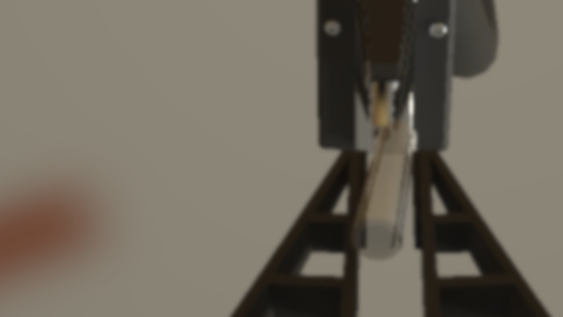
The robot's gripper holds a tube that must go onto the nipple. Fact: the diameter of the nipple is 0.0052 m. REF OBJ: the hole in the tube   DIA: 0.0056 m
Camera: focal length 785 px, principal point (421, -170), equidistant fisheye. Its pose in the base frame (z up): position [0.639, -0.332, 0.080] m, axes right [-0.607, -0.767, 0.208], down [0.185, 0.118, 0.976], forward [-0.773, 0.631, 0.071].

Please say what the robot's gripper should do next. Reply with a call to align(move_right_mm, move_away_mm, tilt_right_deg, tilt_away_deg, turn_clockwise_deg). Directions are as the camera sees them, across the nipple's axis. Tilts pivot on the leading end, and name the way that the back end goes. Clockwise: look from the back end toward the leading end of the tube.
align(-3.3, -0.3, 5, 7, 0)
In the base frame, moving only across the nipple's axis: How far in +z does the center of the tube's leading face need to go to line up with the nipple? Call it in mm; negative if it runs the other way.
-1.0
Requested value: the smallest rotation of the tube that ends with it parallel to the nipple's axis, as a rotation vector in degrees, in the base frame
[-5, -6, -3]
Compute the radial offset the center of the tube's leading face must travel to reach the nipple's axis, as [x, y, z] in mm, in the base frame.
[2.1, 2.4, -1.0]
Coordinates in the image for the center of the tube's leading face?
(397, 137)
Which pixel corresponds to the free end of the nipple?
(380, 134)
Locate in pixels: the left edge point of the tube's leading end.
(377, 136)
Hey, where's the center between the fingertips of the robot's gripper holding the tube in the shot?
(389, 161)
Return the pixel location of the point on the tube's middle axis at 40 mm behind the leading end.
(377, 235)
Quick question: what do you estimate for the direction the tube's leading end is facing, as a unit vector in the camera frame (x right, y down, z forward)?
[0.05, -0.02, 1.00]
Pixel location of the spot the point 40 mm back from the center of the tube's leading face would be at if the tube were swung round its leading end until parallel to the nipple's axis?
(399, 260)
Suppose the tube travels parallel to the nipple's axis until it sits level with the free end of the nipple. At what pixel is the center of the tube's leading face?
(397, 135)
